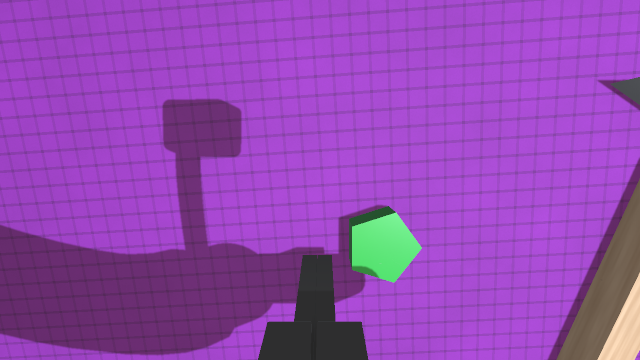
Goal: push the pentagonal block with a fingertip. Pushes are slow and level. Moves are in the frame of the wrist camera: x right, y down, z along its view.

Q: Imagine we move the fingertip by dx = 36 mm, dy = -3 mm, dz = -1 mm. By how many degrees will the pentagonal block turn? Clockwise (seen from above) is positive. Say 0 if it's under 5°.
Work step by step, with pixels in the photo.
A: The push goes from (317, 262) to (373, 259).
In the photo, it goes mostly right.
The center of mass is at (379, 242).
The push's line passes below the center of mass.
Pushing right, below the center of mass, turns it counterclockwise.
Answer: -20

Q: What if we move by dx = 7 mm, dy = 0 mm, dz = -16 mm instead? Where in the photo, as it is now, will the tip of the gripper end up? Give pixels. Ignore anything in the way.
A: (329, 272)
